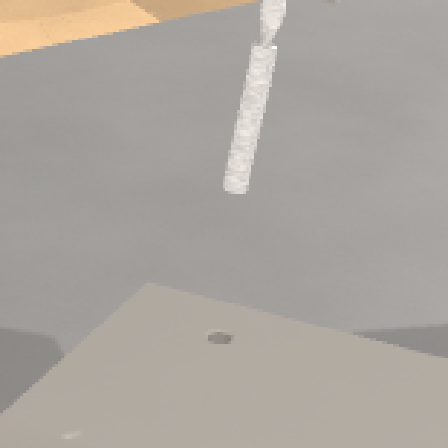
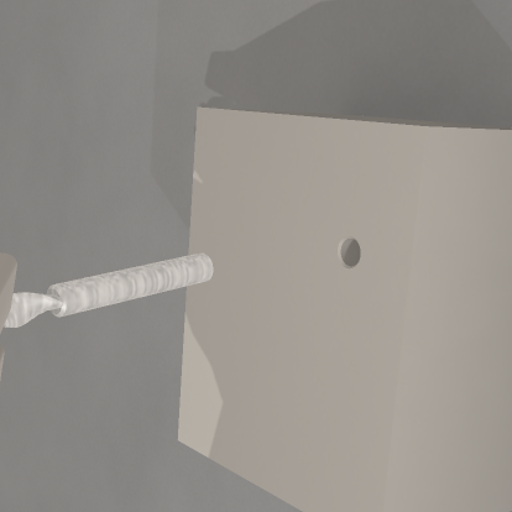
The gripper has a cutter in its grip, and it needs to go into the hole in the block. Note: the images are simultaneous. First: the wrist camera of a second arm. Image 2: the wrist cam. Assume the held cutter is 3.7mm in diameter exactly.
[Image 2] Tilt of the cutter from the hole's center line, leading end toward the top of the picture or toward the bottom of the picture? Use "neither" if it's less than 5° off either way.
Up
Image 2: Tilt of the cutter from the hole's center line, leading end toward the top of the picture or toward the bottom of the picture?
Up
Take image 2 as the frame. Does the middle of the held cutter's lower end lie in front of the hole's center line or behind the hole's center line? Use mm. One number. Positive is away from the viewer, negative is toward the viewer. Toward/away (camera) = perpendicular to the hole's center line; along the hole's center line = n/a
-0.2
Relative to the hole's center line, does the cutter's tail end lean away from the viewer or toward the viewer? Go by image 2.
Toward
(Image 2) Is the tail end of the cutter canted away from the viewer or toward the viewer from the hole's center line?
Toward
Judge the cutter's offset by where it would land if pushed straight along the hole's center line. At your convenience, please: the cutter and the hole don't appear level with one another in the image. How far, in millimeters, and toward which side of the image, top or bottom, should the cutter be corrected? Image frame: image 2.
Toward the top, 0.6 mm
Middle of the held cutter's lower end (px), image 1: (234,191)
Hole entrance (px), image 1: (219,337)
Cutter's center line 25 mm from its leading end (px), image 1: (268,32)
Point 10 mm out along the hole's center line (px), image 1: (223,281)
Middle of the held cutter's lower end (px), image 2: (205,266)
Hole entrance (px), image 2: (348,252)
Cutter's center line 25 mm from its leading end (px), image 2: (40,304)
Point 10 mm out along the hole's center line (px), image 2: (295,255)
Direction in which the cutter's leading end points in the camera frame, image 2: [0.72, -0.20, 0.66]
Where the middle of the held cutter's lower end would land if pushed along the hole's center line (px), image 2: (350,256)
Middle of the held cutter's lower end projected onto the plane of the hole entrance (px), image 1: (223,337)
